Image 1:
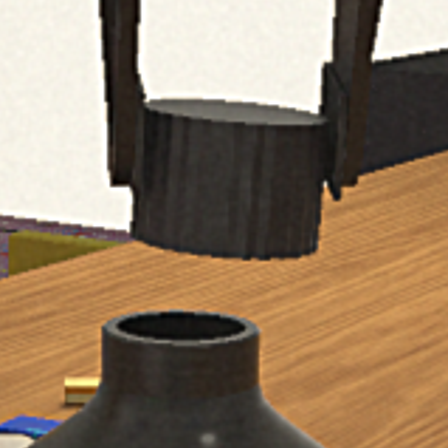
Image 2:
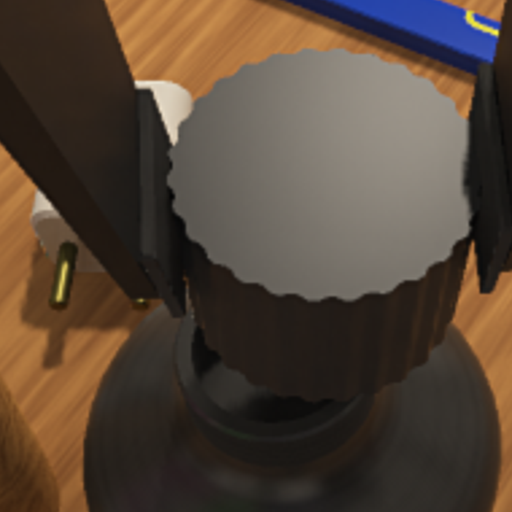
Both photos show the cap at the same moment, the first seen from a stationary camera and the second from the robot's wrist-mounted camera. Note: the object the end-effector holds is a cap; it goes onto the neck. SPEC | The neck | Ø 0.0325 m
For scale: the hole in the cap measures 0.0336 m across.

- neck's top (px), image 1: [181, 326]
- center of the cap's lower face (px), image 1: [224, 241]
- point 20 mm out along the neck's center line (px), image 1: [183, 229]
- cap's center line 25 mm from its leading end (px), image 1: [234, 119]
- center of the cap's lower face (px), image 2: [324, 280]
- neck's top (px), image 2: [275, 344]
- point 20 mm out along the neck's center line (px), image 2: [263, 278]
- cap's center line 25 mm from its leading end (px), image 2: [327, 174]
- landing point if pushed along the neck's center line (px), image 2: [329, 337]
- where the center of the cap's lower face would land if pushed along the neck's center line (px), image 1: [221, 325]
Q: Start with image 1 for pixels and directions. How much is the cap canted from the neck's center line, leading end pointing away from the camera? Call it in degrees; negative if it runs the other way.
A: -0.5
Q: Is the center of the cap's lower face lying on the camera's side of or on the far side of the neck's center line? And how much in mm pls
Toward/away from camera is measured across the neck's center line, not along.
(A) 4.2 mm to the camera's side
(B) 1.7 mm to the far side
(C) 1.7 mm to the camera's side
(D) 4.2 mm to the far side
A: B
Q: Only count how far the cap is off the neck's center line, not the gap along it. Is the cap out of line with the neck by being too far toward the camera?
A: No
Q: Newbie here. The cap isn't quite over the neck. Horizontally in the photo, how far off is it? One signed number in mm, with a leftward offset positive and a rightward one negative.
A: -8.3 mm
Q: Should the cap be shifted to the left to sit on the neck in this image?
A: Yes
